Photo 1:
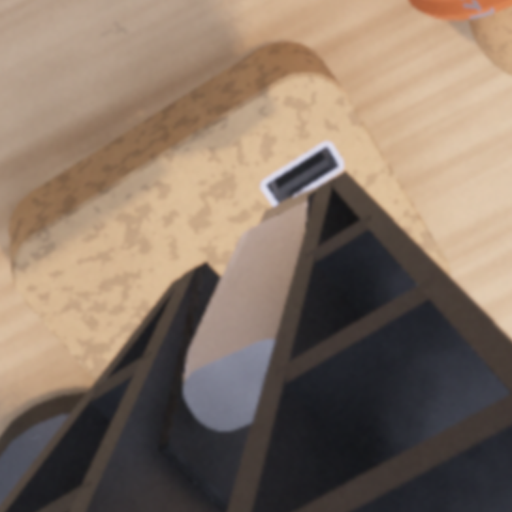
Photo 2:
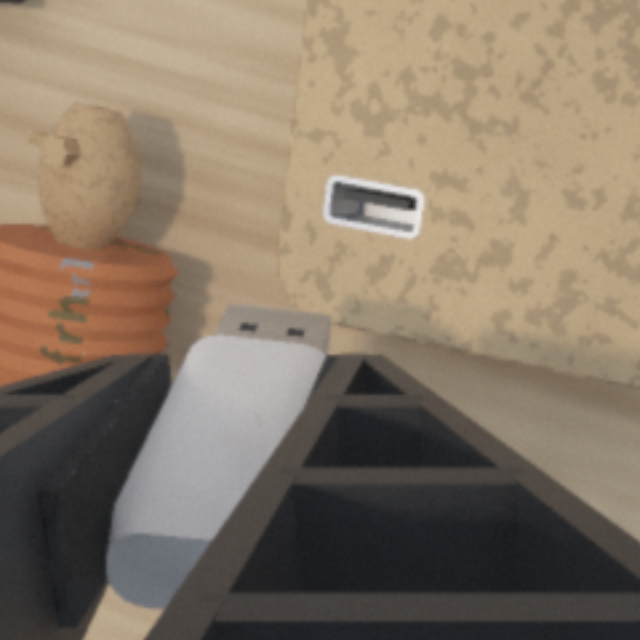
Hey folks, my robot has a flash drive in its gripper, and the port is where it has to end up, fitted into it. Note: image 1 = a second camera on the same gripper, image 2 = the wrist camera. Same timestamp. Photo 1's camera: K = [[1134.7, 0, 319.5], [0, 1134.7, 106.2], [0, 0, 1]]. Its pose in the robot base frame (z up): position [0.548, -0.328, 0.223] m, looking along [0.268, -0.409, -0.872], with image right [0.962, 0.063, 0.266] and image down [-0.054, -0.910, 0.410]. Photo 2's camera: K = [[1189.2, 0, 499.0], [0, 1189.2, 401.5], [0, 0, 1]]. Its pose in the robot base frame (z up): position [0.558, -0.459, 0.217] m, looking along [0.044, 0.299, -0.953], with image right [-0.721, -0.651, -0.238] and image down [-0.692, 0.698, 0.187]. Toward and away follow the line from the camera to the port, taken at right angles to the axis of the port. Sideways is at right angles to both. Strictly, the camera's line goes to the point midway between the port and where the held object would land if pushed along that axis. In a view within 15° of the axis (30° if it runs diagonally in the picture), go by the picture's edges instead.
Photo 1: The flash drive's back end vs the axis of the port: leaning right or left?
left
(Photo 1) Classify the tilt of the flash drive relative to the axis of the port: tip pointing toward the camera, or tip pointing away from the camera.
away
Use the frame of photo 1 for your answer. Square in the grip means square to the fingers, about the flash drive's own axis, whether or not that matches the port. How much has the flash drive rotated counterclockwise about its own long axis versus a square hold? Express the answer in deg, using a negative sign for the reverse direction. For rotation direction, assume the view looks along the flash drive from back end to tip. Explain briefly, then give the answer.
Across its tip, its midline runs from (299, 193) to (315, 219)
Square in the fingers, that would run from (297, 193) to (316, 218)
So it's rolled about 7° clockwise
Final answer: -7
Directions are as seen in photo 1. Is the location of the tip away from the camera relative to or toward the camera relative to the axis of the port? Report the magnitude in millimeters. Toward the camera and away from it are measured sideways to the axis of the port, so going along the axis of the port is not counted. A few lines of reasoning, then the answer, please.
Photo 1: tip at (307, 206), port at (302, 175)
Photo 2: tip at (279, 325), port at (373, 206)
Let g be the gap along the axis, d the offset away from photo 1's camera, and s the offset to the right in photo 1
s ≈ -1.6 mm
In photo 1 it looks 4.2 mm out along the axis: 0.53 g + 0.85 d + 0.01 s = 4.2
In photo 2 it looks 12.7 mm across the axis (down is positive): -0.94 d - 0.33 s = 12.7
Solving: g = 28.7 mm, d = -12.9 mm
Final answer: toward, 12.9 mm
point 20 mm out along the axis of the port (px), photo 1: (335, 235)
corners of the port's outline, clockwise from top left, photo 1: (263, 184), (327, 144), (340, 166), (278, 205)
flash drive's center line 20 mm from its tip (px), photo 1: (286, 269)
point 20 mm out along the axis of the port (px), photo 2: (317, 211)
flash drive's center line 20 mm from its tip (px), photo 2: (248, 412)
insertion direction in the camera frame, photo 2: [0.24, -0.19, 0.95]
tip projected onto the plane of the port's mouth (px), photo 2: (364, 299)
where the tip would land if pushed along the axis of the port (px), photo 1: (262, 120)
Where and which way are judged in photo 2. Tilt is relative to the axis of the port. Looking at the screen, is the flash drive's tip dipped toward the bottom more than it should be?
No
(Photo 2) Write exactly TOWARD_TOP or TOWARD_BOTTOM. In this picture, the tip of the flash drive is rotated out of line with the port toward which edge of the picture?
TOWARD_TOP
